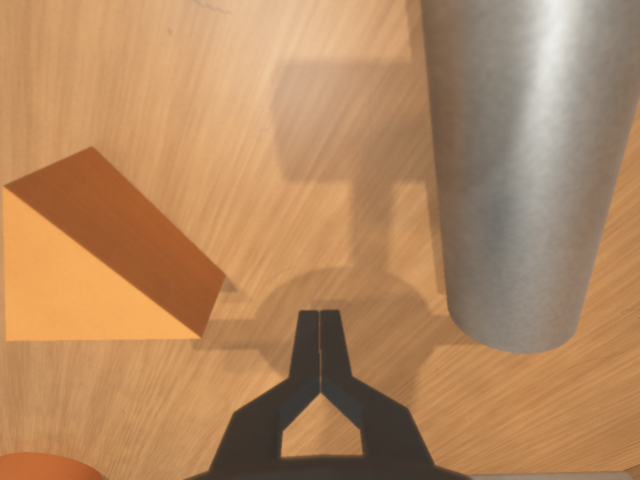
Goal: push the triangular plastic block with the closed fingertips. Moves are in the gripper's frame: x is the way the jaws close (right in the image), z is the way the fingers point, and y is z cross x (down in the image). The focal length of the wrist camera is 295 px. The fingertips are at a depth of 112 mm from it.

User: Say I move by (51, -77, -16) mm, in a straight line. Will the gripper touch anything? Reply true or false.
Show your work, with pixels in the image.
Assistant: Path of the gripper's tip: (319, 319) to (576, 102)
Height above the table: 11 mm to 27 mm
After 51 mm, a finger hits the solid steel rod at (445, 224).
Answer: true
